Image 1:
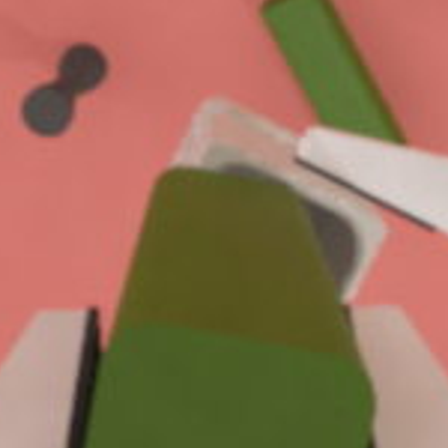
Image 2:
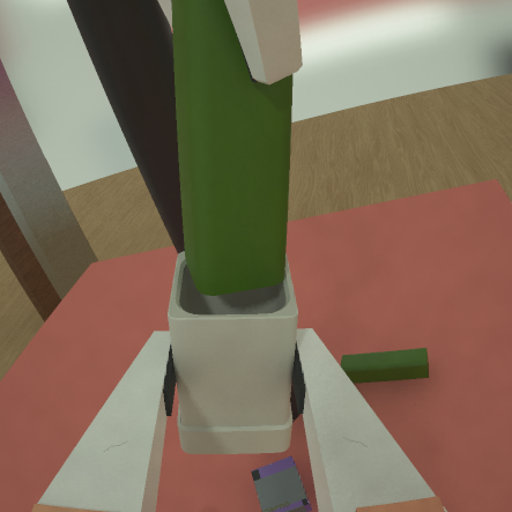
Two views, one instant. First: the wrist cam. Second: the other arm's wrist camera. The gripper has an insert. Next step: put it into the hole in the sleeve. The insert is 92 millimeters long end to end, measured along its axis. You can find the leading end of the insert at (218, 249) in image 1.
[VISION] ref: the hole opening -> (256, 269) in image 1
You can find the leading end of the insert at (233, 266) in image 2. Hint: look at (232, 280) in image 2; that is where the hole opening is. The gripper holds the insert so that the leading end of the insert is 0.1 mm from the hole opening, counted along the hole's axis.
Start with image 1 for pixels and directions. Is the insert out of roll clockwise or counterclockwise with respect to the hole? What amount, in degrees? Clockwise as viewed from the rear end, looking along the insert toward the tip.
Counterclockwise, 15°
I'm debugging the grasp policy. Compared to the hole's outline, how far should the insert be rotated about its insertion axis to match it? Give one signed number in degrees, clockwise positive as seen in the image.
15°
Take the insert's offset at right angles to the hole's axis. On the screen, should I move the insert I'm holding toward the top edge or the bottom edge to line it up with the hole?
bottom
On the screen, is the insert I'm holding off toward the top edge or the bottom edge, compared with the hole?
top
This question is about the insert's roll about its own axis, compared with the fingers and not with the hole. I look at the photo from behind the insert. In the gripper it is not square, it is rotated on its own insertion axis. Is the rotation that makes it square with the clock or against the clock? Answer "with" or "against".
against
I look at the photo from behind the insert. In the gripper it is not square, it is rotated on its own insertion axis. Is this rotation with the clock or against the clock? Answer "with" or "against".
with
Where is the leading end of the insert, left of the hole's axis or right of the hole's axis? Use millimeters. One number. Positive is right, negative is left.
-6.2
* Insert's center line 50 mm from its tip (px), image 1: (220, 337)
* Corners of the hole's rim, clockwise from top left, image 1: (217, 154), (372, 230), (293, 378), (140, 306)
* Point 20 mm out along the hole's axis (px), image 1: (260, 300)
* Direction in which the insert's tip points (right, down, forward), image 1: [-0.02, -0.09, 1.00]
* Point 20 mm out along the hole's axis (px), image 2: (231, 216)
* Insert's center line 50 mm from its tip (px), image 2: (231, 95)
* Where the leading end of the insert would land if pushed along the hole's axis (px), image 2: (233, 266)
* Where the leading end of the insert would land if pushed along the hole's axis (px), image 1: (218, 249)
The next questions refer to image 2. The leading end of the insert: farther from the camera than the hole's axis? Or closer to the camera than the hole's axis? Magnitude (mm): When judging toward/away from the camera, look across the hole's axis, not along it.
Farther, 7.1 mm
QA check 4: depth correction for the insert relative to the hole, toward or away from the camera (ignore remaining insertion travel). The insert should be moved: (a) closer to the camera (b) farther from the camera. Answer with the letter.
a
